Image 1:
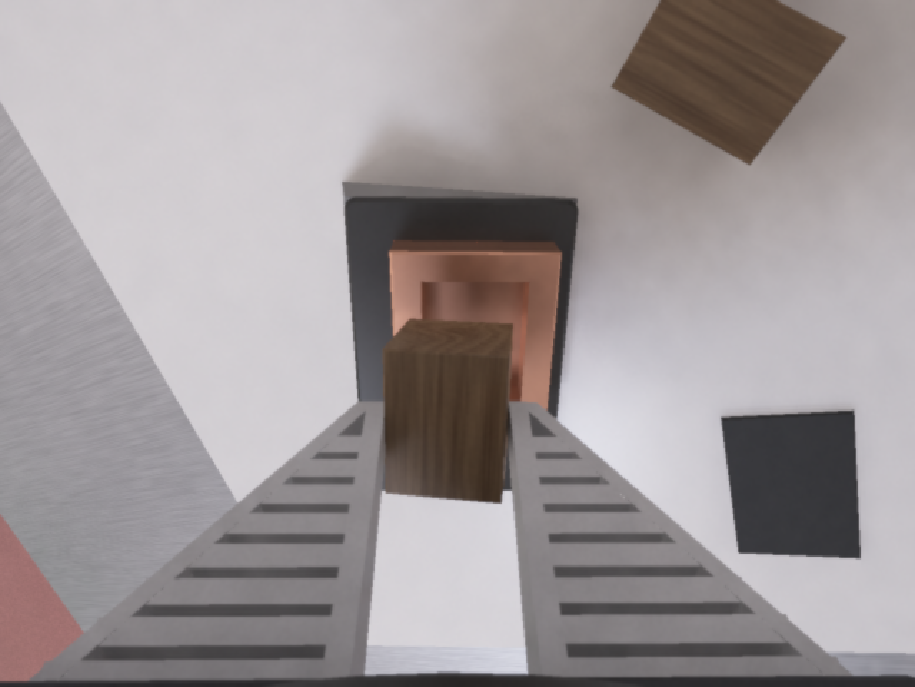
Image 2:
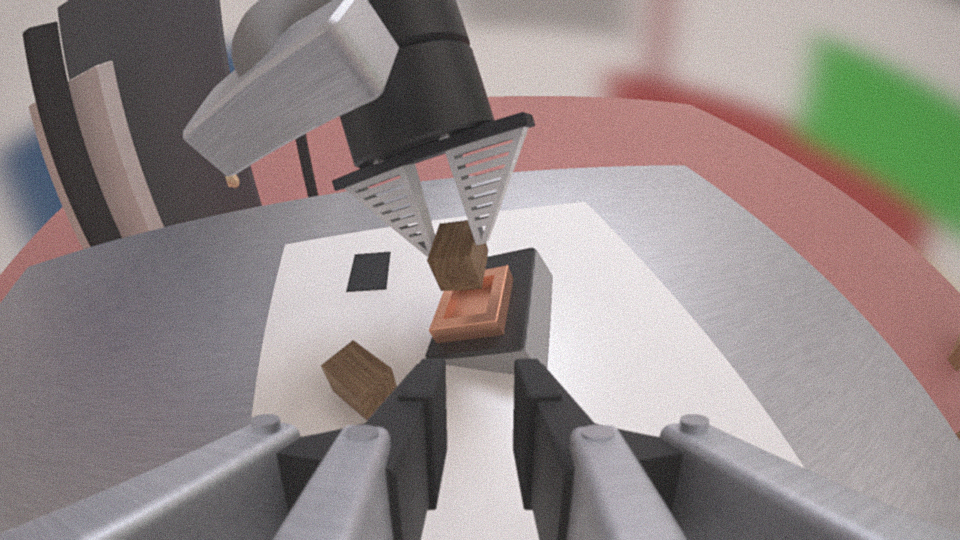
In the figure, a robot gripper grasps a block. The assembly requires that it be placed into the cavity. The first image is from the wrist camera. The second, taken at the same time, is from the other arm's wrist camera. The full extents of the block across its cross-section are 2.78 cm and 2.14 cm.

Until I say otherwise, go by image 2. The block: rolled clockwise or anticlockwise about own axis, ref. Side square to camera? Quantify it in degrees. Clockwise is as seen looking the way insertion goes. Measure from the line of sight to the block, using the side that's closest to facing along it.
Clockwise, 24 degrees
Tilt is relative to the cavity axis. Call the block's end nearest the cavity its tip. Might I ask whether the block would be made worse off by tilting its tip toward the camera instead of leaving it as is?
No
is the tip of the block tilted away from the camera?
yes
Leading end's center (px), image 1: [459, 384]
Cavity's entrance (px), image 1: [473, 344]
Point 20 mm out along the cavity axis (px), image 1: [477, 385]
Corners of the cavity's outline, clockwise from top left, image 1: [420, 281], [529, 282], [521, 401], [422, 400]
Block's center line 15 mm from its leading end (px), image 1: [449, 412]
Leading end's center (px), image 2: [465, 270]
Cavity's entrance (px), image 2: [469, 296]
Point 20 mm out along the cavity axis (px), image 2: [455, 267]
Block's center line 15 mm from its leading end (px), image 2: [457, 249]
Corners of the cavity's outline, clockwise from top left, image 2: [455, 282], [494, 274], [485, 312], [442, 319]
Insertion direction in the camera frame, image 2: [0.36, 0.77, 0.53]
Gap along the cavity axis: 15.3 mm
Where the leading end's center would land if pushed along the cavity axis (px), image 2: [476, 292]
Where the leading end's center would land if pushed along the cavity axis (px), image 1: [458, 353]
